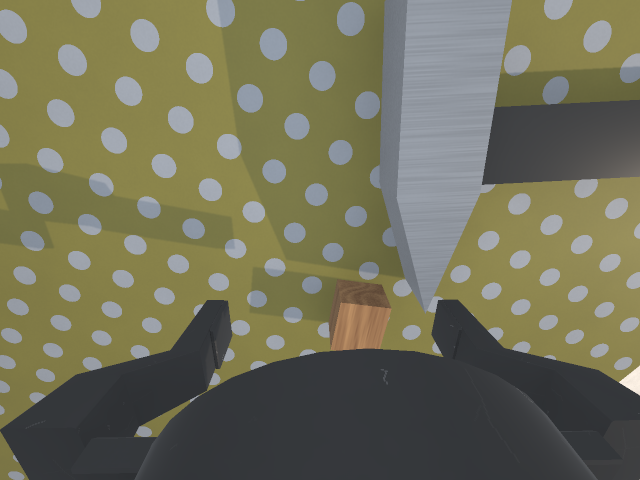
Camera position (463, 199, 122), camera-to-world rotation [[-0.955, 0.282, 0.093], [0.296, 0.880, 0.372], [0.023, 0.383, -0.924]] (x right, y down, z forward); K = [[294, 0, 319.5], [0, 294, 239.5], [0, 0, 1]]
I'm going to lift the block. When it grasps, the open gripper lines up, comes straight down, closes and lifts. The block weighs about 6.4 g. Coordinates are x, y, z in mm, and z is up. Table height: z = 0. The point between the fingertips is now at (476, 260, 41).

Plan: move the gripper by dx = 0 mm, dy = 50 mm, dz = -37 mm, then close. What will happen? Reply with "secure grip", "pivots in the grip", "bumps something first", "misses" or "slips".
misses

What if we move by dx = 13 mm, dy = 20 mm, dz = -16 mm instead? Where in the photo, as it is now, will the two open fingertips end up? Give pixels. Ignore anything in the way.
(230, 340) and (395, 339)

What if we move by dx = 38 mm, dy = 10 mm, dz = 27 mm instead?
(92, 442) and (343, 438)

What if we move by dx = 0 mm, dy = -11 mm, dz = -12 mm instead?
(227, 274) and (417, 274)

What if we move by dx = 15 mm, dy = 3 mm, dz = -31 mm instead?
(219, 287) and (375, 287)

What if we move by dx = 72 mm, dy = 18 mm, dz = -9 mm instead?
(91, 383) and (261, 381)

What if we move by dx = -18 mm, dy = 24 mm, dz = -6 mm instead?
(305, 345) and (484, 344)
